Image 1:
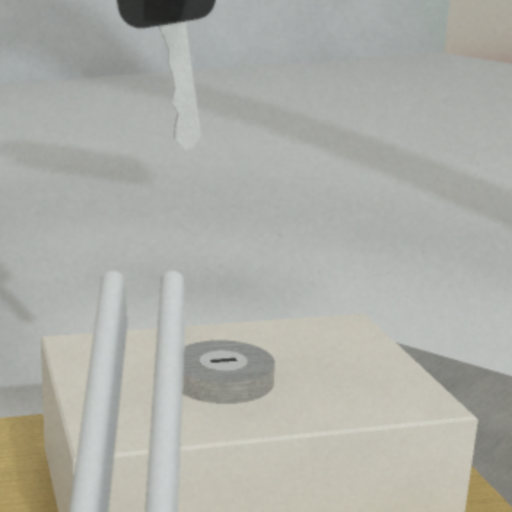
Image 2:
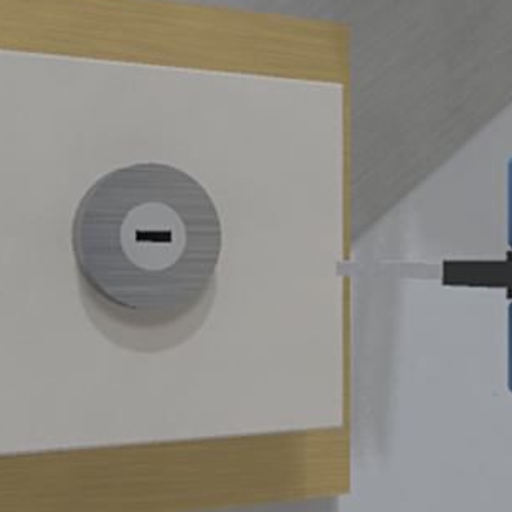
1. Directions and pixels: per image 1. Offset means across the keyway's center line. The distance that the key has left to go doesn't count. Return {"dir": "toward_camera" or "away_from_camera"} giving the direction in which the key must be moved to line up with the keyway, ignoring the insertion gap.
{"dir": "toward_camera"}
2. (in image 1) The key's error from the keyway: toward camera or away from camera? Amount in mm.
Away from camera, 3.7 mm.
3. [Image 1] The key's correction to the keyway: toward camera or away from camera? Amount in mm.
Toward camera, 3.7 mm.
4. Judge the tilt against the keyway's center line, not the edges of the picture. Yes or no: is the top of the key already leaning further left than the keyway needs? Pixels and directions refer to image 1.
yes
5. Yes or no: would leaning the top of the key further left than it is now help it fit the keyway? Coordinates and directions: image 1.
no
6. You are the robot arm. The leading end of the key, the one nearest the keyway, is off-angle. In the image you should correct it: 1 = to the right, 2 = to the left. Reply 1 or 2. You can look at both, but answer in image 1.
2
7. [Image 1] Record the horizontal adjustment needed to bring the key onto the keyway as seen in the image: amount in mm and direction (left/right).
11.0 mm right
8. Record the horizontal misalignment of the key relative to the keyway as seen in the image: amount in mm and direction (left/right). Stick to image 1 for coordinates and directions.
11.0 mm left
